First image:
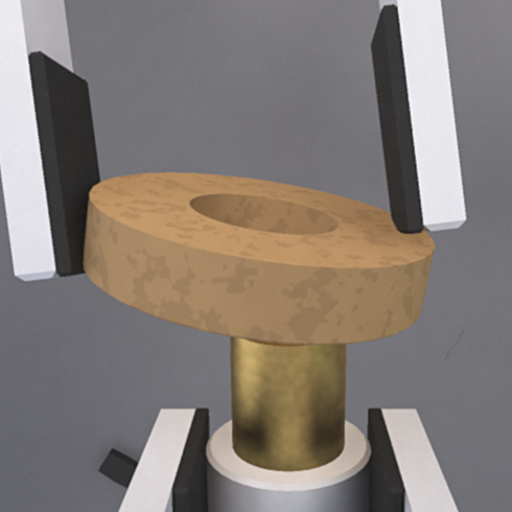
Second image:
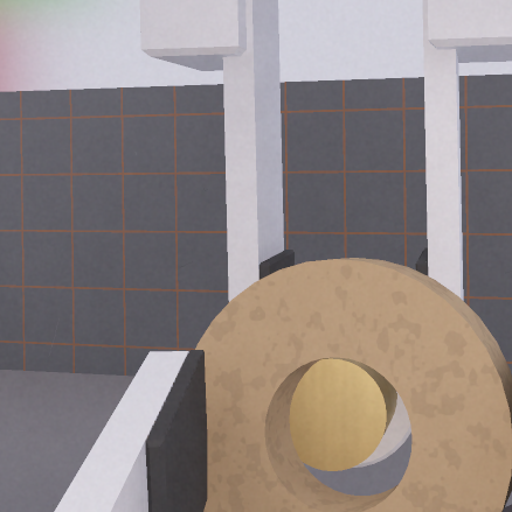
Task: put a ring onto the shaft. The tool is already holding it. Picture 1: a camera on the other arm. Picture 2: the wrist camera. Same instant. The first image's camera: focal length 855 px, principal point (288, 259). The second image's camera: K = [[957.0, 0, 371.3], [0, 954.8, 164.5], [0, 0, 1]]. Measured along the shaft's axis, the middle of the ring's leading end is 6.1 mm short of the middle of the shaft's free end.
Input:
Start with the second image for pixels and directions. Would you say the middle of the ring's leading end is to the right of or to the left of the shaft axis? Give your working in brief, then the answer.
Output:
Leading end at (357, 422), shaft at (331, 414)
Gap along the axis ≈ 6.1 mm
Pushed straight on, it lands at (362, 413)
Its miss has a component of 31.5 px to the right
Scale that way ≈ 7.31 px/mm
Offset = 31.5 / 7.31 = 4.3 mm
Final answer: right

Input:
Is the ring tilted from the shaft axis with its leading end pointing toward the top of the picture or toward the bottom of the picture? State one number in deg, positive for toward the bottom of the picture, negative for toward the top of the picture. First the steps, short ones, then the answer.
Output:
Leading end at (357, 422)
10 mm back along its center line: (333, 437)
If it were straight, that would be at (346, 437)
The difference has a component of 0.5 px toward the bottom of the picture
At about 8.58 px/mm, that's 0.5 / 8.58 = 0.1 mm
Its tail end leans asin(0.1 / 10) = 1° that way, so its leading end points toward the top of the picture
Final answer: -1

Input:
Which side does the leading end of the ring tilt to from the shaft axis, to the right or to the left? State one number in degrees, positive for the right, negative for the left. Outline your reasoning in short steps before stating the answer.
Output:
Leading end at (357, 422)
10 mm back along its center line: (333, 437)
If it were straight, that would be at (346, 437)
The difference has a component of 13.1 px to the left
At about 8.34 px/mm, that's 13.1 / 8.34 = 1.6 mm
Its tail end leans asin(1.6 / 10) = 9° that way, so its leading end points to the right
Final answer: 9
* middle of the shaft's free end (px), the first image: (288, 324)
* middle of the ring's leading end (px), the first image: (254, 279)
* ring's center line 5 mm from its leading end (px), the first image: (260, 241)
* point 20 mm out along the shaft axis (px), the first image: (288, 170)
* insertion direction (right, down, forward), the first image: [0.00, 0.96, 0.28]
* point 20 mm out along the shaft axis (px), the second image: (304, 445)
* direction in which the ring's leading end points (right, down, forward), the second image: [0.27, 0.07, 0.96]
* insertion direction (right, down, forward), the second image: [0.11, 0.08, 0.99]
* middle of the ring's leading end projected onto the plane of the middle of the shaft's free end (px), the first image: (254, 324)

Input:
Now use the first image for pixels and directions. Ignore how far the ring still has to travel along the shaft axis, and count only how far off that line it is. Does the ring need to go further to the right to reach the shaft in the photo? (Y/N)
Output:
Y
